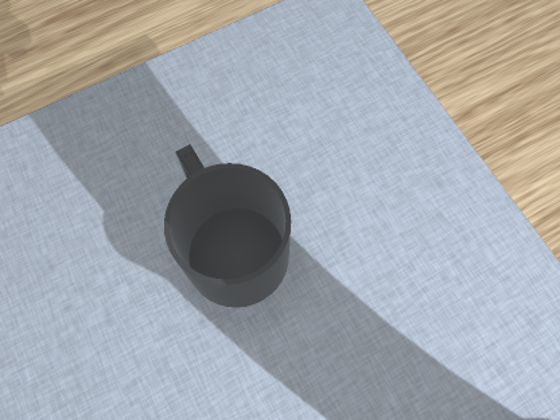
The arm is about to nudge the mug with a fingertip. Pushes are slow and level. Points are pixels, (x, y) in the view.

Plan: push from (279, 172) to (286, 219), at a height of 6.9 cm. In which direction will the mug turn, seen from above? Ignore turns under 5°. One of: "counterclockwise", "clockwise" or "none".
clockwise
